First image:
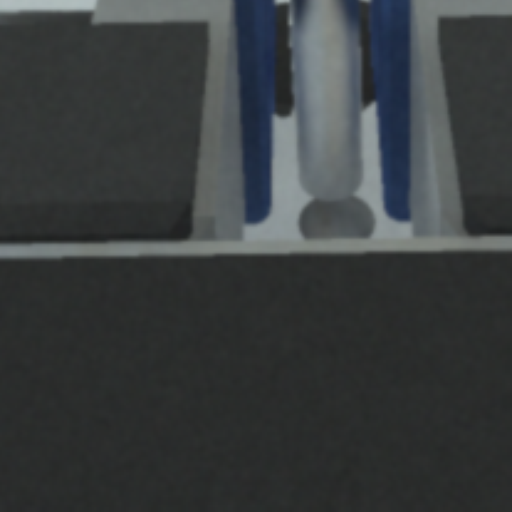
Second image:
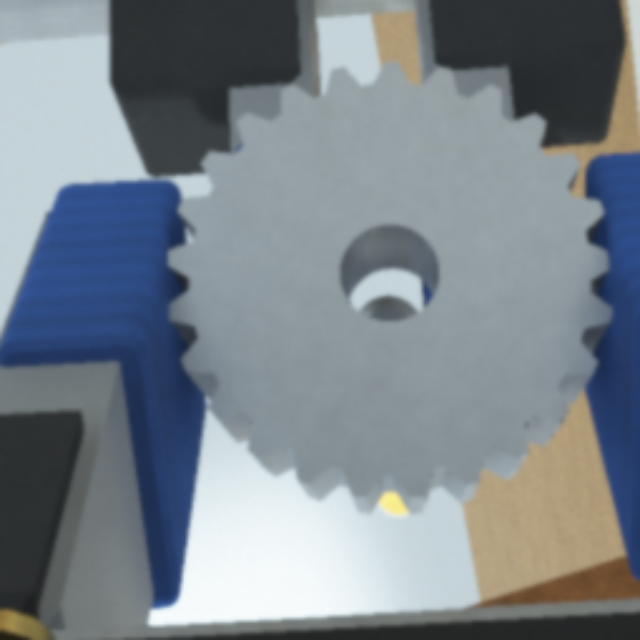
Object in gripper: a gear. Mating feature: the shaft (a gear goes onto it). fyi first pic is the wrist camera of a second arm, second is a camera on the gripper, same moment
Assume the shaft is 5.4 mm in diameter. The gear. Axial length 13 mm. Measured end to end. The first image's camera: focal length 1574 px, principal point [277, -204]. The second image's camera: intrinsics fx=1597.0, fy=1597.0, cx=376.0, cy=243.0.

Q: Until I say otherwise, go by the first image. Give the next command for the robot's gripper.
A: It's lined up and straight, so slide it straight on.
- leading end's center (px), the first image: [336, 221]
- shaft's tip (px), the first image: [331, 185]
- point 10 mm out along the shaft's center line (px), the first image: [334, 267]
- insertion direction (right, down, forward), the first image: [-0.05, -0.84, -0.54]
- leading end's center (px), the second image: [392, 312]
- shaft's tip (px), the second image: [388, 327]
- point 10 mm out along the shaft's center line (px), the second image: [386, 298]
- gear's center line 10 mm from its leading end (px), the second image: [390, 281]
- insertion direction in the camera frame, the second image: [0.02, 0.25, 0.97]
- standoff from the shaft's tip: 0.41 cm
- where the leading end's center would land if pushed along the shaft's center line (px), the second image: [392, 323]
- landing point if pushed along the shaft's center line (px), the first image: [335, 187]
